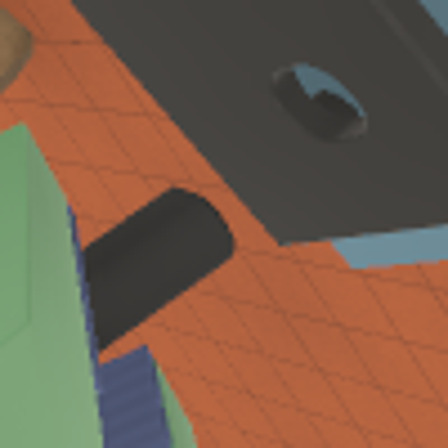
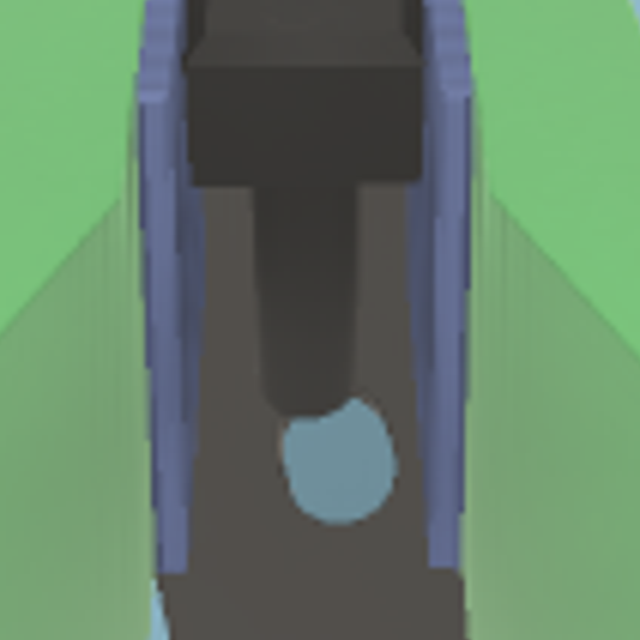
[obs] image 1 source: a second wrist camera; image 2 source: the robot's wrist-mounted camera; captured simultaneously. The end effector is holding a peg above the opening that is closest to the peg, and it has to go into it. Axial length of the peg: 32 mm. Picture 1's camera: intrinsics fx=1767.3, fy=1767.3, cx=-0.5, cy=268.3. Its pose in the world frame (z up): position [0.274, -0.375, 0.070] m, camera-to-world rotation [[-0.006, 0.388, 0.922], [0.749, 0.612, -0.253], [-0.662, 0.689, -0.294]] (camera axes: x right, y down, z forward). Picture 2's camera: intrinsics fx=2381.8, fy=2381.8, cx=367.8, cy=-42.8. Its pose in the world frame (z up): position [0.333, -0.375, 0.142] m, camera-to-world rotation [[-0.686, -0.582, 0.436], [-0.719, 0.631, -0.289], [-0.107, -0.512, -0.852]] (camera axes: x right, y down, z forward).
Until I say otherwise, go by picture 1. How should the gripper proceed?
Tilt the peg's rear end 11° to the right and 5° nearer to the camera, pivoting on its leading end. Roll it 13° anticlockwise, as seen from its rear end. Move the peg 0.9 mm nearer to the camera. Then guide it straight in.
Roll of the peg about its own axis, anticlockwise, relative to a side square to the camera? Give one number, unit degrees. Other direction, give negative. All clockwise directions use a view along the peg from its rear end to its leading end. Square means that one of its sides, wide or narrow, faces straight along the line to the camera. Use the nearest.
-26
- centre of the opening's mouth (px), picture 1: [316, 105]
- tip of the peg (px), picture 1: [206, 218]
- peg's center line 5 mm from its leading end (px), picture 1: [144, 262]
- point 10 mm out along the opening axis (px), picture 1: [221, 209]
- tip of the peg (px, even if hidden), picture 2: [307, 364]
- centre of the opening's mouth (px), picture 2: [335, 450]
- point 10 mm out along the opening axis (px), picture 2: [313, 386]
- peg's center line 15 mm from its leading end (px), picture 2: [305, 196]
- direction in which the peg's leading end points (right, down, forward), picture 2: [-0.02, 0.66, 0.75]
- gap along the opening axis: 10.8 mm
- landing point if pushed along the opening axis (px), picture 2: [331, 434]
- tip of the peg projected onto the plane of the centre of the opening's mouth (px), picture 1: [308, 107]
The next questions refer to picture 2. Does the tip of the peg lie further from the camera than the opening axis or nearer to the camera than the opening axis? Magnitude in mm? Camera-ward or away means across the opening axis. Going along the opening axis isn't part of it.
1.0 mm further
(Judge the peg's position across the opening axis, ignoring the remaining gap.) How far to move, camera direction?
1.0 mm toward the camera.
